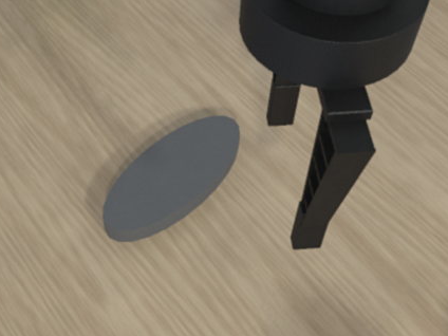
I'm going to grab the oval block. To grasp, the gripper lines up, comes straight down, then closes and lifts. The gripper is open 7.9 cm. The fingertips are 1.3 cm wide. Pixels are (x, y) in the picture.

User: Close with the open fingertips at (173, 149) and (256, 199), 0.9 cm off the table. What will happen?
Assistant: A finger hits the oval block on the way in.
